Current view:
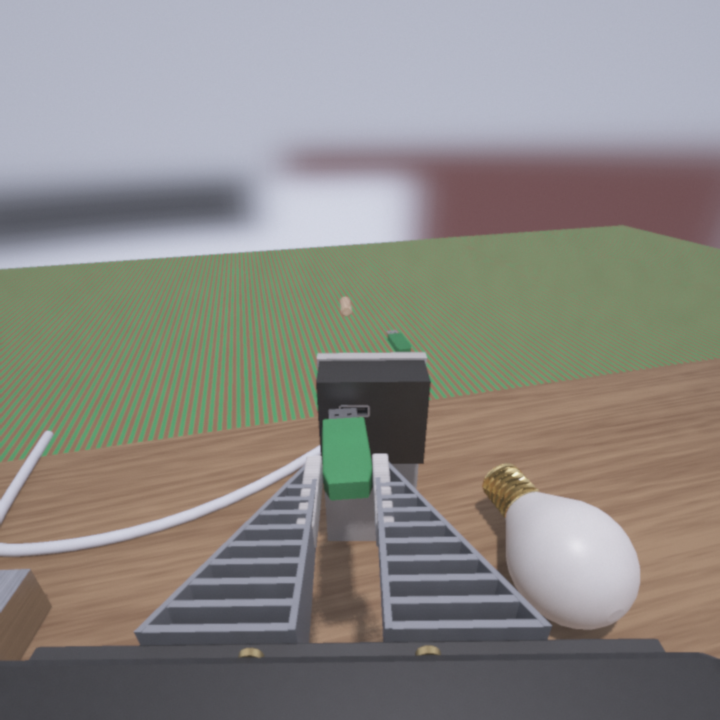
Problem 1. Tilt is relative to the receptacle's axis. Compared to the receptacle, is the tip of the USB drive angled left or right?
Left.
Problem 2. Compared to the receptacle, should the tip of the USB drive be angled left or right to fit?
Right.
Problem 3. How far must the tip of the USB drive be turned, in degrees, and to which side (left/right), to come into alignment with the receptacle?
4 degrees, right
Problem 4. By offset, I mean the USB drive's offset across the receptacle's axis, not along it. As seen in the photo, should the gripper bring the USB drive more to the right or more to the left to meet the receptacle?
It should bring it more to the right.
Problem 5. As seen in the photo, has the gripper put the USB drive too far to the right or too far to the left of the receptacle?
It has put it too far to the left.
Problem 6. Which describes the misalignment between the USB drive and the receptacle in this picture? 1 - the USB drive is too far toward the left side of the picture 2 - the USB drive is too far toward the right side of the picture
1
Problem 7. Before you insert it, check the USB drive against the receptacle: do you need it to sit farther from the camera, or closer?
Farther
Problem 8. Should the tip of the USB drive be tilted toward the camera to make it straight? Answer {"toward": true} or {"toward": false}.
{"toward": true}
